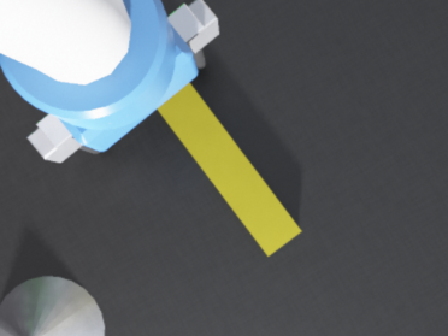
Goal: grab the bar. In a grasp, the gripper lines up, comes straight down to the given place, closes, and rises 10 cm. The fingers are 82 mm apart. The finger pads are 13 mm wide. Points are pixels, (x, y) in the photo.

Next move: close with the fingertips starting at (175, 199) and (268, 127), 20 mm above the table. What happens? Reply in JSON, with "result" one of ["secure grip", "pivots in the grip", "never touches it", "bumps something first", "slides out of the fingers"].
{"result": "secure grip"}
